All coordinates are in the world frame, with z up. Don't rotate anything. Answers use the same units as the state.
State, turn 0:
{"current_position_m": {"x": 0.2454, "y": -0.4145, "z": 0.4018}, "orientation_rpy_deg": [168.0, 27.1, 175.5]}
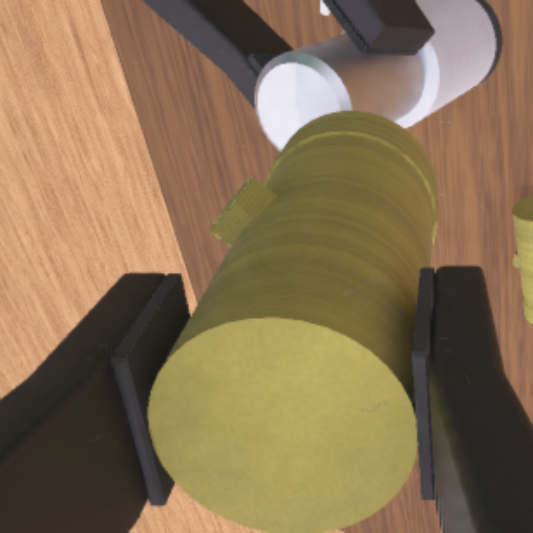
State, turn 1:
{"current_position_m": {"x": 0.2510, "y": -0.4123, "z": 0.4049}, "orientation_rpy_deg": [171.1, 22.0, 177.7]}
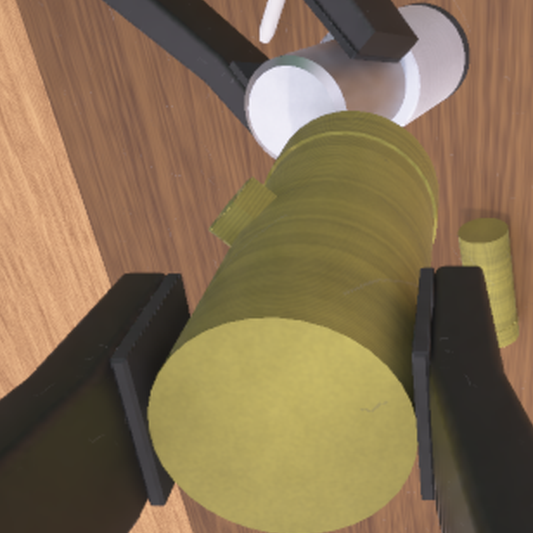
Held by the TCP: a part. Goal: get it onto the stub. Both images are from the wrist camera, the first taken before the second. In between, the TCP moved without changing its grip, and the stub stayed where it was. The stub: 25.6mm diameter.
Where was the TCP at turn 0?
{"x": 0.2454, "y": -0.4145, "z": 0.4018}

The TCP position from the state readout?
{"x": 0.2510, "y": -0.4123, "z": 0.4049}
